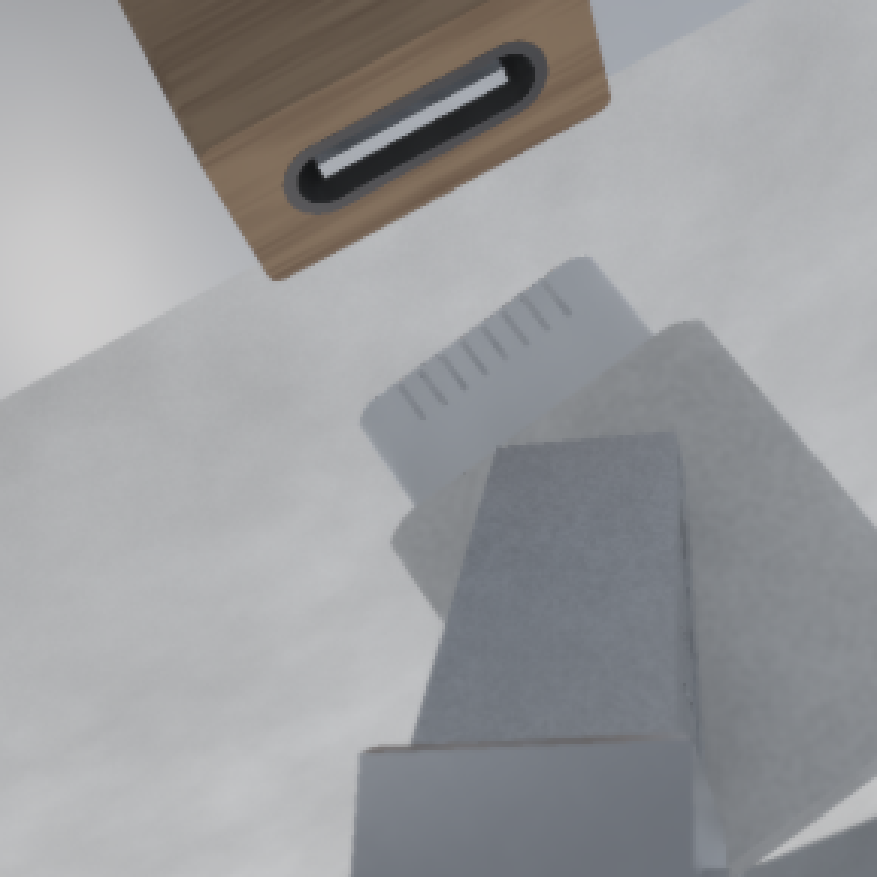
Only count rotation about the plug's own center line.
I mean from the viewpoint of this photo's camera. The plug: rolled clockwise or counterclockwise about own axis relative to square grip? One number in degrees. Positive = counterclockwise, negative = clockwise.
4

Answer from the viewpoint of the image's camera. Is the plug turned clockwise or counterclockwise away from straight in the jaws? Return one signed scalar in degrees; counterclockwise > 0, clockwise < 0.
4

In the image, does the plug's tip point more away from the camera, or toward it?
Away
